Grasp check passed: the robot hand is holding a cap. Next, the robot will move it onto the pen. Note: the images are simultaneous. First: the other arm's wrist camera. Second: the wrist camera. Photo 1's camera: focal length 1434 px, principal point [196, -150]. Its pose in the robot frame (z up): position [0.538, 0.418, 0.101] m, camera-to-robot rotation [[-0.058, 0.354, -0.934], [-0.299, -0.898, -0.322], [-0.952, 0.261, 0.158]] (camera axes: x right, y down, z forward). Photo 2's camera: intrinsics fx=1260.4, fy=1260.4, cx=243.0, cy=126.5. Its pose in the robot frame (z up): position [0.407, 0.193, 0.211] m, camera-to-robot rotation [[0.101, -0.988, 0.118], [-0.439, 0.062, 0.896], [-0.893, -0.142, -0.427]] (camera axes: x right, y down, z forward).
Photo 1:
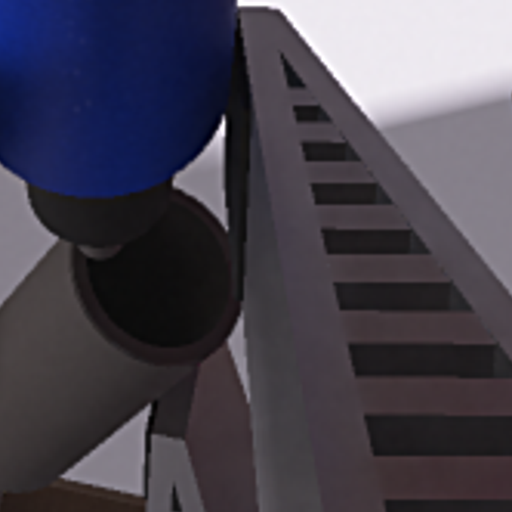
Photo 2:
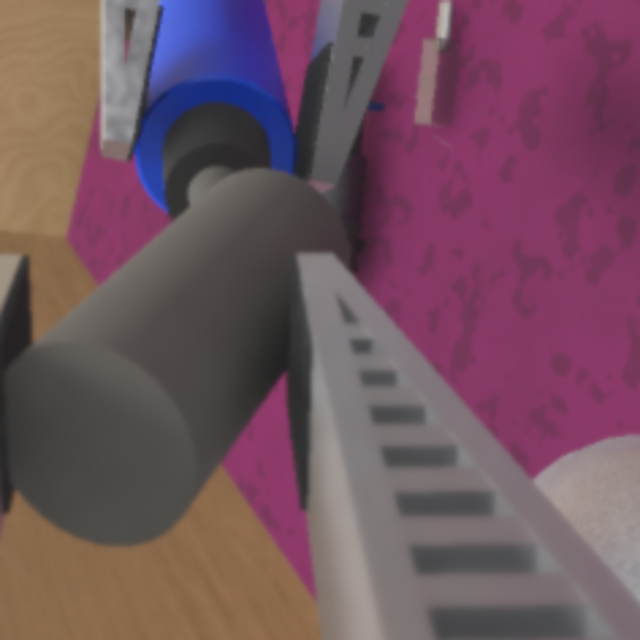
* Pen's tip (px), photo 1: [100, 238]
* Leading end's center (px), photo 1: [159, 269]
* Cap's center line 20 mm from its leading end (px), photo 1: [91, 334]
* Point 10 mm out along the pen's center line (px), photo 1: [101, 285]
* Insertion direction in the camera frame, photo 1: [0.04, -0.70, -0.71]
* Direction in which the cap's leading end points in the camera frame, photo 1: [0.41, -0.58, -0.70]
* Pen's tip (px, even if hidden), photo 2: [219, 225]
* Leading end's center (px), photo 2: [270, 246]
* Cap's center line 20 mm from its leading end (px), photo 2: [208, 315]
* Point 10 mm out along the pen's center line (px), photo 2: [220, 258]
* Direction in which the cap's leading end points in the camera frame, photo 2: [0.35, -0.29, 0.89]
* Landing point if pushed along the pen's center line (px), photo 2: [268, 230]
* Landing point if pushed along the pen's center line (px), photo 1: [160, 244]

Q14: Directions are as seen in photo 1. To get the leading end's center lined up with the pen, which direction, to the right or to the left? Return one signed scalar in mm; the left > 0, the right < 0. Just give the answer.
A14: +6.2

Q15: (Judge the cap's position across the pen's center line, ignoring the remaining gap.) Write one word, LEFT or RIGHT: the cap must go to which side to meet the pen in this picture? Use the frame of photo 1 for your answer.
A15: LEFT

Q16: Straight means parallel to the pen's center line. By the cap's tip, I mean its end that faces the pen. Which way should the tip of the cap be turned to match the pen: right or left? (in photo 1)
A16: Left

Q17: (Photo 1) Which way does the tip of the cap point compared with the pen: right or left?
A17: Right

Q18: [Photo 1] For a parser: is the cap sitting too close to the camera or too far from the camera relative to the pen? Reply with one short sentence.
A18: It is too close to the camera.

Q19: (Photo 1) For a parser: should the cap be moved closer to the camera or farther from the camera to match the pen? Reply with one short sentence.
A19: It should be moved farther from the camera.

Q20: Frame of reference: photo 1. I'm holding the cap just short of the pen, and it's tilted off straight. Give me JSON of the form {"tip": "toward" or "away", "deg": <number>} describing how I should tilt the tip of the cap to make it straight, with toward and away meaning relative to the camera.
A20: {"tip": "away", "deg": 5}

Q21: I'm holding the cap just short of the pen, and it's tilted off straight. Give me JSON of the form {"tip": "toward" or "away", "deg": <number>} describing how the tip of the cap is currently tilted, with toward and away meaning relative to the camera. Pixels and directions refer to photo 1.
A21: {"tip": "toward", "deg": 5}
